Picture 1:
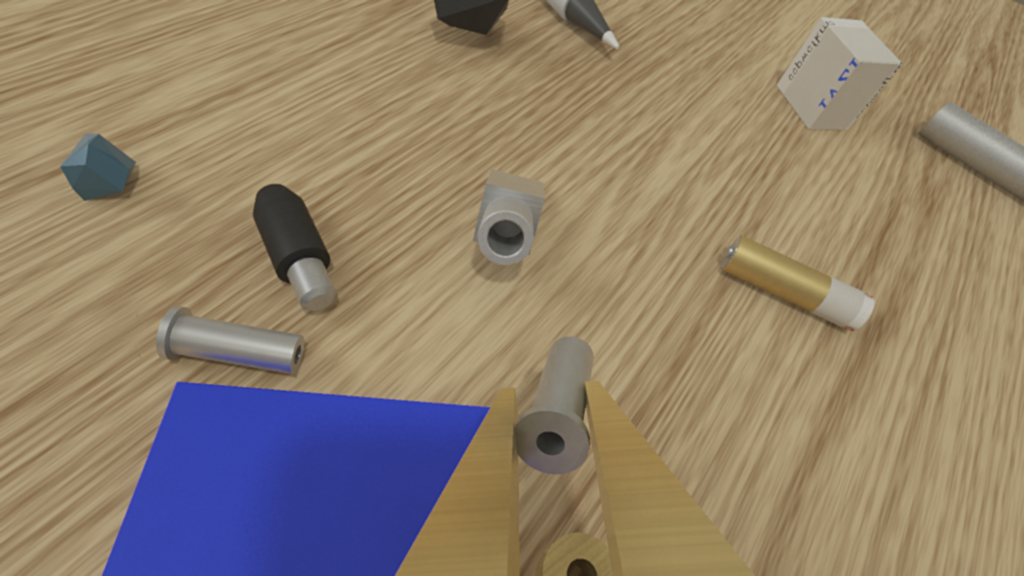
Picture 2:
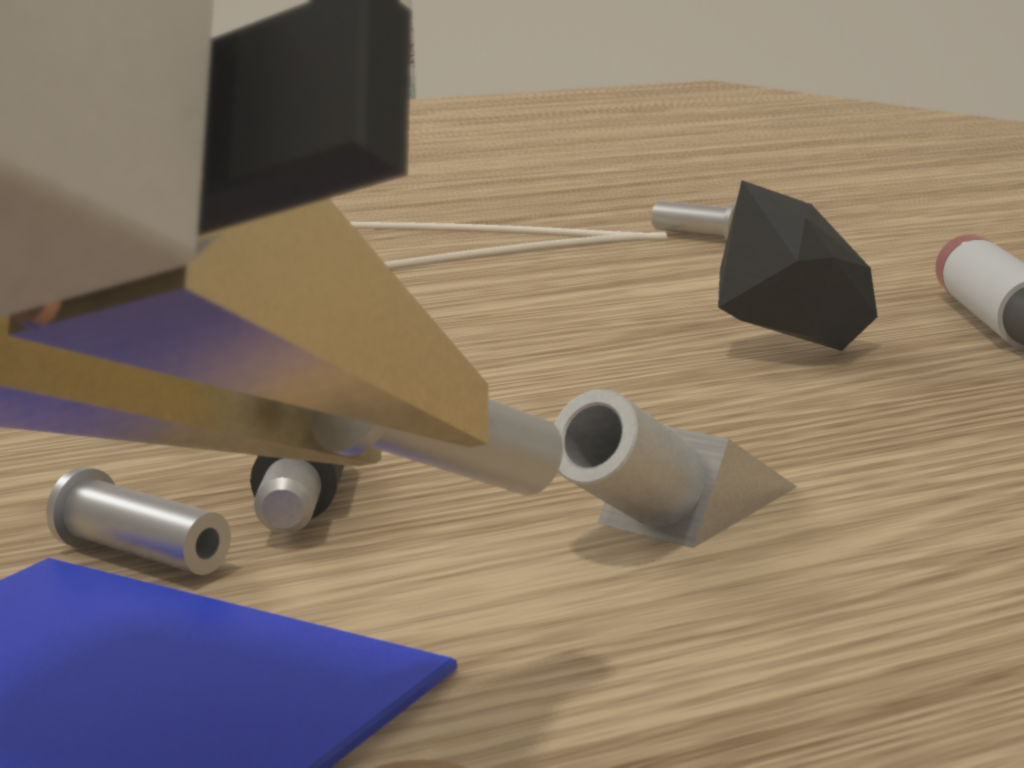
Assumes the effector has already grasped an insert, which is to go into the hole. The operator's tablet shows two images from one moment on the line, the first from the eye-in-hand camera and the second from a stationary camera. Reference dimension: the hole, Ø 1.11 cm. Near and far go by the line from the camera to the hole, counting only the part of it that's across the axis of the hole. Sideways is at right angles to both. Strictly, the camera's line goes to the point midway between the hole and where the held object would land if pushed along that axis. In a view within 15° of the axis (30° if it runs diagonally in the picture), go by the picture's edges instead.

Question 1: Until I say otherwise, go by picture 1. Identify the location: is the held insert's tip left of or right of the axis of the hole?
right
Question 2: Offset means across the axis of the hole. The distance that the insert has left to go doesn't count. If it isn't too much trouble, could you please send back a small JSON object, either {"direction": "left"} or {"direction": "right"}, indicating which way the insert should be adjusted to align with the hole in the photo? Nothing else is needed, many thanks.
{"direction": "left"}
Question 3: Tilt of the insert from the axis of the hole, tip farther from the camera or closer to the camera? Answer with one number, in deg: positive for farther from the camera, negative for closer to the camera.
-3
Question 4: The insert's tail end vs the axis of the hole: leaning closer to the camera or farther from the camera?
farther
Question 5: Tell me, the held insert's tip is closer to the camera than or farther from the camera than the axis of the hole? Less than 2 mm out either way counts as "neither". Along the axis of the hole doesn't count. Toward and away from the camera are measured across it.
farther
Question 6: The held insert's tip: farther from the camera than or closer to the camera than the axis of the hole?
farther
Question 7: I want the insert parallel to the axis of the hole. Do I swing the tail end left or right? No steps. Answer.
right
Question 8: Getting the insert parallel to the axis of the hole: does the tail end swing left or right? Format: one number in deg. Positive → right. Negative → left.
+11
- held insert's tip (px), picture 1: [571, 356]
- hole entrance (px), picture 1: [505, 238]
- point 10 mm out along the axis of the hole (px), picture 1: [504, 247]
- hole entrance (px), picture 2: [591, 435]
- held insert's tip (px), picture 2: [533, 456]
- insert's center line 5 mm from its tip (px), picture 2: [508, 448]
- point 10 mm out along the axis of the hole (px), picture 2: [561, 415]
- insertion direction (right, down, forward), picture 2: [0.53, 0.35, 0.77]
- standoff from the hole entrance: 42.0 mm
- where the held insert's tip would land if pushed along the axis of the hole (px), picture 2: [672, 539]
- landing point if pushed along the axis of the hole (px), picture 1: [561, 296]
